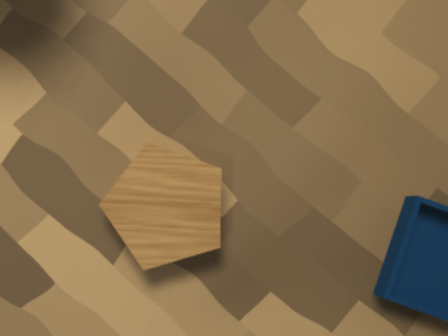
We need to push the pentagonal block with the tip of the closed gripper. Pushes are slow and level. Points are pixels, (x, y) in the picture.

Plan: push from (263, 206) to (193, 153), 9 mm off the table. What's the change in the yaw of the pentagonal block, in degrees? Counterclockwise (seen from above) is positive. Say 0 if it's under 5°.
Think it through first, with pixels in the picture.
In the picture, it goes mostly left.
The center of mass is at (165, 206).
The push's line passes above the center of mass.
Pushing left, above the center of mass, turns it counterclockwise.
Answer: 30
